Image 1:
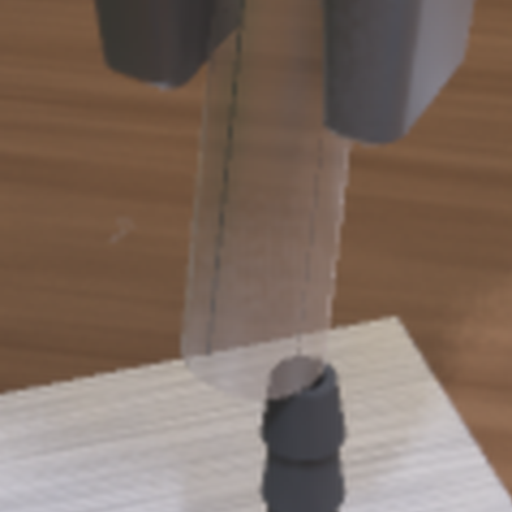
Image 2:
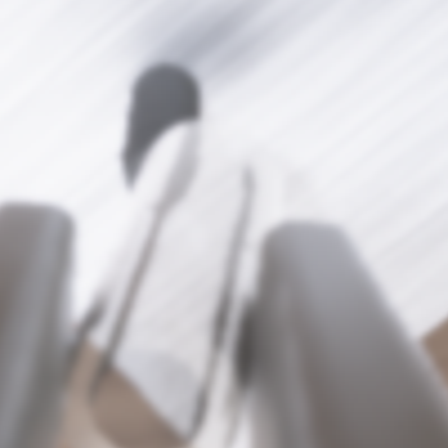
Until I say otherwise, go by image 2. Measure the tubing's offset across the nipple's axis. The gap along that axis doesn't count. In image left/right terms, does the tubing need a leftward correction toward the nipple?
Yes
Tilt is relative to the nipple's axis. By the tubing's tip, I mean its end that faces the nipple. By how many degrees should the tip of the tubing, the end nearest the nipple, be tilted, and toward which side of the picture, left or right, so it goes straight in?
5° to the left
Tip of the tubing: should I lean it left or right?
Left.
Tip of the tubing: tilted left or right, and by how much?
Right by 5°
